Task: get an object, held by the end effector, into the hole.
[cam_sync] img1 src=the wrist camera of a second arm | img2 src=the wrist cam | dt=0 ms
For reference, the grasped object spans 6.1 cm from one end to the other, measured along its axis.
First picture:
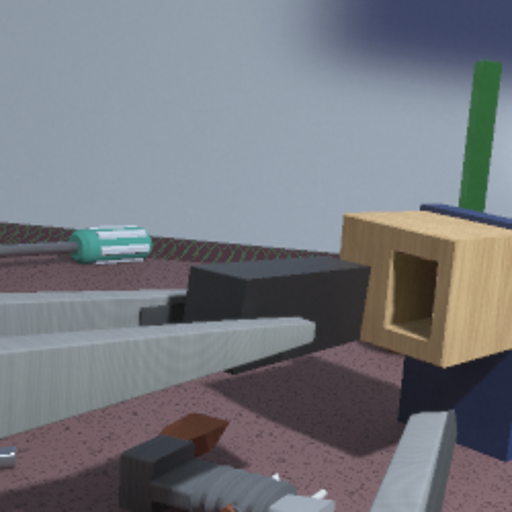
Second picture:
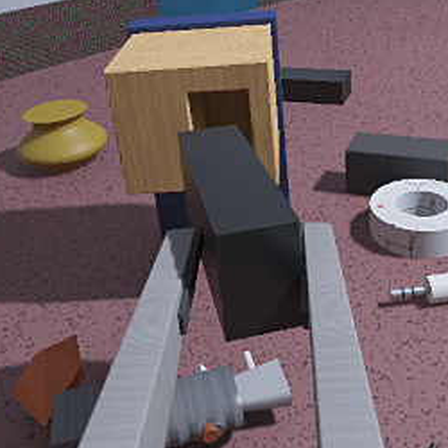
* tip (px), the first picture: x=342, y=297
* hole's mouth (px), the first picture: x=410, y=295
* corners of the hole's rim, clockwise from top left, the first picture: x=393, y=251, x=436, y=263, x=428, y=339, x=385, y=326
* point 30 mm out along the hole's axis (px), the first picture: x=346, y=305
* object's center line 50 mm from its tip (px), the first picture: x=240, y=315
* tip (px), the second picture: x=210, y=167
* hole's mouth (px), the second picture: x=222, y=130
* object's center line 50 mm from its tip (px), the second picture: x=249, y=255
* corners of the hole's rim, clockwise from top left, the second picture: x=187, y=94, x=248, y=89, x=255, y=165, x=197, y=169
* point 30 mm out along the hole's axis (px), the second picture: x=213, y=173
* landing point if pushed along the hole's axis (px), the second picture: x=220, y=123
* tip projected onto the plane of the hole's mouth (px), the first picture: x=410, y=287
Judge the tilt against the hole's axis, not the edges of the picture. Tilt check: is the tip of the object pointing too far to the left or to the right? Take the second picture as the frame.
left
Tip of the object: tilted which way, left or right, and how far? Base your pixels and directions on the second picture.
13.1° to the left
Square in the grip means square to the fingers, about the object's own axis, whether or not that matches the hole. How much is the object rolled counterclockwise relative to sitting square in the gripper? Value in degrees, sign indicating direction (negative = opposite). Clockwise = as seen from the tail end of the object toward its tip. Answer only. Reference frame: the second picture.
0.6
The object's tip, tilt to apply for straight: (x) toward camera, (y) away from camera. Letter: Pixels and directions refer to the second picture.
x
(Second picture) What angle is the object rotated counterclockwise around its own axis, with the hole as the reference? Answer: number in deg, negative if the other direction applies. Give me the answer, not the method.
-1.2
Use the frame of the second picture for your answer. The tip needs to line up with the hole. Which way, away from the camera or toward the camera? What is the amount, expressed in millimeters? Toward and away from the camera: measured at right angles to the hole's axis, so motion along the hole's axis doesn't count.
away, 2.4 mm
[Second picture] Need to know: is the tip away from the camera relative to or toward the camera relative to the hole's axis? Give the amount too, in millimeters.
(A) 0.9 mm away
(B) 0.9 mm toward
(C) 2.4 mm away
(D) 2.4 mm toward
D
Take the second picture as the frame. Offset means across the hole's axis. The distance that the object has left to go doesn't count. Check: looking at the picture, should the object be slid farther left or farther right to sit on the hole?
Farther right
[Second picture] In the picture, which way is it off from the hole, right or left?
left
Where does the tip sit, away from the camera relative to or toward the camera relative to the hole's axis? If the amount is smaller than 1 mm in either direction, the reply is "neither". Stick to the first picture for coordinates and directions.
neither
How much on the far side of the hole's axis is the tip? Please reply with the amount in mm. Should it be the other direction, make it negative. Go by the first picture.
-0.5
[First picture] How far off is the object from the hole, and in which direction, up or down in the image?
2.5 mm up
